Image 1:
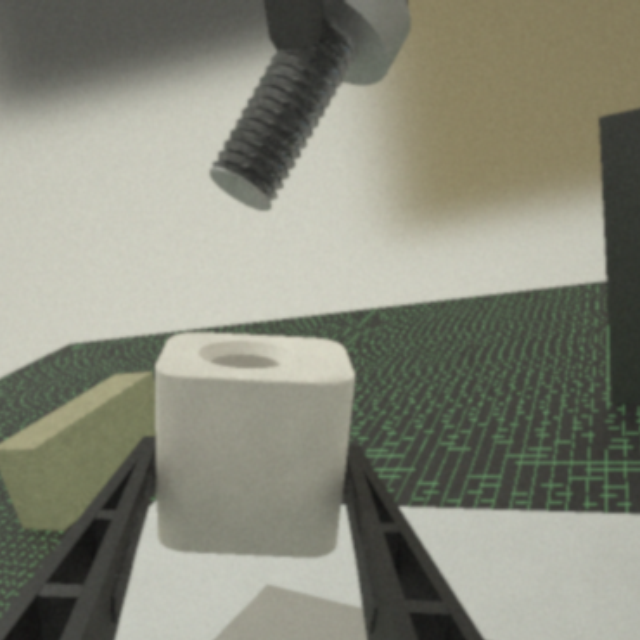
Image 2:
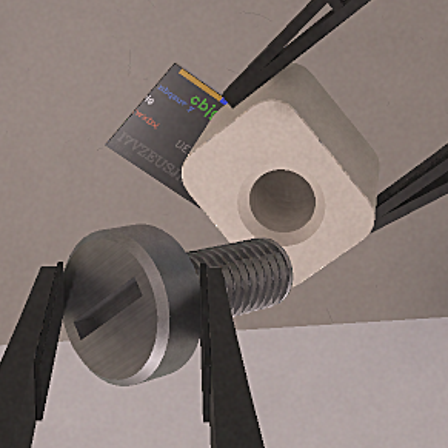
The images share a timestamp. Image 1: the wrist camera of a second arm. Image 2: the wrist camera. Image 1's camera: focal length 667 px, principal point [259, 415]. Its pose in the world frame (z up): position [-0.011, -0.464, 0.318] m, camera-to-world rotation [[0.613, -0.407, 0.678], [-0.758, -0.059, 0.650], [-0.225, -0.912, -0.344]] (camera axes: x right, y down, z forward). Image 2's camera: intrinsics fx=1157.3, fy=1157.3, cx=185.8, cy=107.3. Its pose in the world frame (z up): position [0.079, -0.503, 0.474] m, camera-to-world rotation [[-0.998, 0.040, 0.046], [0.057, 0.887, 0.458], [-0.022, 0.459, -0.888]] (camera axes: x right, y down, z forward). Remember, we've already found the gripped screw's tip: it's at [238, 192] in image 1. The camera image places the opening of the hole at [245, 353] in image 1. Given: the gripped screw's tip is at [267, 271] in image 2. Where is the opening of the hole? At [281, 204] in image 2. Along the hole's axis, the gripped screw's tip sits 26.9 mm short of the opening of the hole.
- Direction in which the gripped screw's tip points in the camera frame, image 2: [0.68, -0.05, 0.73]
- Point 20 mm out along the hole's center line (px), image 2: [268, 242]
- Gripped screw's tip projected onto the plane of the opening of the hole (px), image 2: [284, 217]
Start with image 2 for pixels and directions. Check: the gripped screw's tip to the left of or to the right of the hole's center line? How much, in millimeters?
Right, 1 mm
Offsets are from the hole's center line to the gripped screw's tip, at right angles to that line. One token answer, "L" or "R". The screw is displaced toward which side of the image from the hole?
R
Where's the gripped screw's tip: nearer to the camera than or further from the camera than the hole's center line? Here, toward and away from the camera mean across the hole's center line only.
Further
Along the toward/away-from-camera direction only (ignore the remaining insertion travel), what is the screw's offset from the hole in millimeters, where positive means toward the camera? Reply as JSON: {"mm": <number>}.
{"mm": -2}
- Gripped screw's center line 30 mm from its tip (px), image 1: [330, 29]
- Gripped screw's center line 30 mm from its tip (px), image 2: [140, 301]
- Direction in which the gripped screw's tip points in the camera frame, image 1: [-0.49, 0.87, 0.02]
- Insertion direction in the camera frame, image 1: [-0.05, 0.93, 0.37]
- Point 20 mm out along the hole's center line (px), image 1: [250, 237]
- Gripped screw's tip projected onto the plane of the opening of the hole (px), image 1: [233, 351]
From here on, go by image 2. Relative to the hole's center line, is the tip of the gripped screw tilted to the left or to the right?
Right
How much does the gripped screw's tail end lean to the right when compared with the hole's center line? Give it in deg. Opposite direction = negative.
-33
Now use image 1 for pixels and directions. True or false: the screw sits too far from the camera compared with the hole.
True
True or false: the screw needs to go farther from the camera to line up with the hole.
False
